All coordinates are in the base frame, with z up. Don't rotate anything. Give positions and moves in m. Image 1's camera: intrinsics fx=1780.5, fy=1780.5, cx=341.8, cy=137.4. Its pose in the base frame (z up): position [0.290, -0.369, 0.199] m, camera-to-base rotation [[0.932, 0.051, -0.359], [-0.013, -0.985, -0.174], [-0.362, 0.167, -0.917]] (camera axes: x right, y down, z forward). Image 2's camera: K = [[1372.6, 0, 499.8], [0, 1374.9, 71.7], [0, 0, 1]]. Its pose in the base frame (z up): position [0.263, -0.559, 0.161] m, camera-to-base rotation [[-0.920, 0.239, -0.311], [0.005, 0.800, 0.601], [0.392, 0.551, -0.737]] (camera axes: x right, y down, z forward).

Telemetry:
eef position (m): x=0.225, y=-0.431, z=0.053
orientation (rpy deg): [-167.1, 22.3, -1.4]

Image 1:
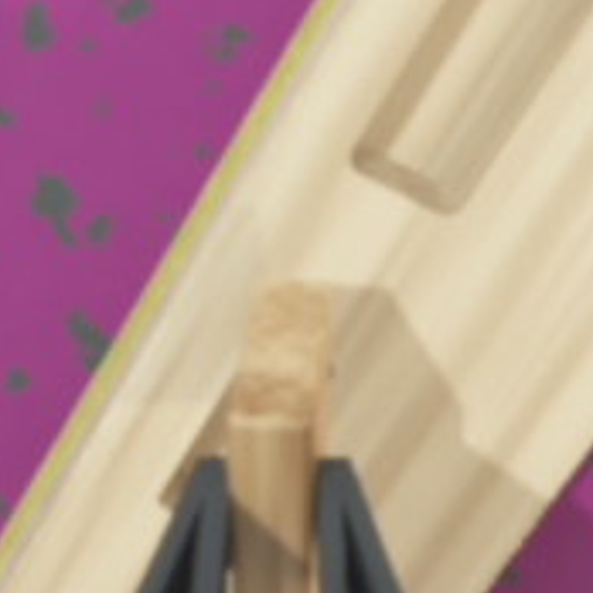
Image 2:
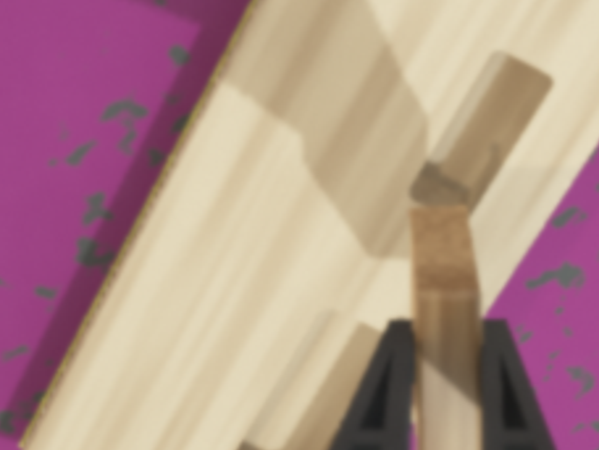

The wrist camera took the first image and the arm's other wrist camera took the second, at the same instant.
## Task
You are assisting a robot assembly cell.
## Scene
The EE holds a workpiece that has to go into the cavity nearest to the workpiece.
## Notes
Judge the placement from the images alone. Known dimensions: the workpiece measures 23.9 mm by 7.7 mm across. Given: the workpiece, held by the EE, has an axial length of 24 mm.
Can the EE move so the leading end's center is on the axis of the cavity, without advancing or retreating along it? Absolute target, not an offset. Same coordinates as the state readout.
x=0.218, y=-0.446, z=0.052
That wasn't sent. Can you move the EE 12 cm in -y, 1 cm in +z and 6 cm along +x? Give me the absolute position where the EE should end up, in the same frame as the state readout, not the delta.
x=0.285, y=-0.551, z=0.063
